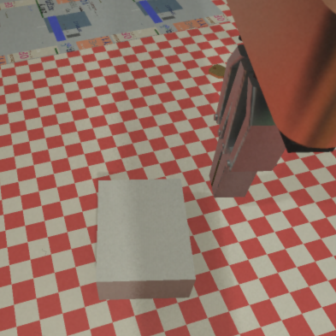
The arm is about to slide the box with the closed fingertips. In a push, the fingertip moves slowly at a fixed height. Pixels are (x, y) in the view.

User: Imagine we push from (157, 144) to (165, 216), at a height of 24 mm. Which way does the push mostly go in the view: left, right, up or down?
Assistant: down

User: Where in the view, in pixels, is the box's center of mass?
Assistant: (141, 236)

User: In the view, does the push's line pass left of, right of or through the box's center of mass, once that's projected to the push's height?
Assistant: Right of it

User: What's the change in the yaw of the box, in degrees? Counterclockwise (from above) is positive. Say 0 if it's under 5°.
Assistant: -10
